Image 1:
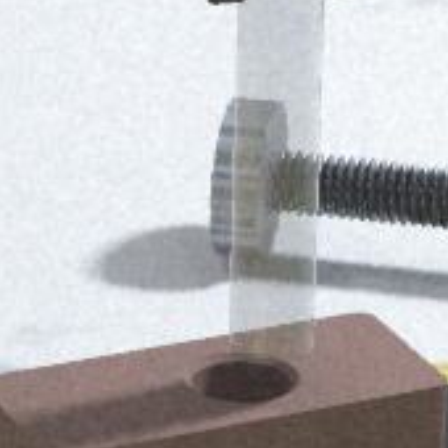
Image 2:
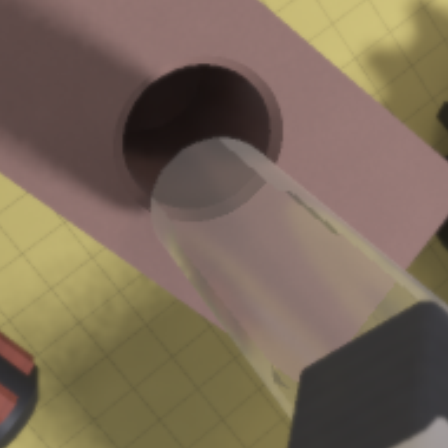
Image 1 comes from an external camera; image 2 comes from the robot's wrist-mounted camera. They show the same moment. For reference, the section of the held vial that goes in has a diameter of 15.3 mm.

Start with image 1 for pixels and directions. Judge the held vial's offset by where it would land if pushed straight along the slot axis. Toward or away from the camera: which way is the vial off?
Toward the camera
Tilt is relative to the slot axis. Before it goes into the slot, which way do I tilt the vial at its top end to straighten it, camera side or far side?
Camera side
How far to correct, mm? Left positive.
5 mm
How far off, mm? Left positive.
-5 mm
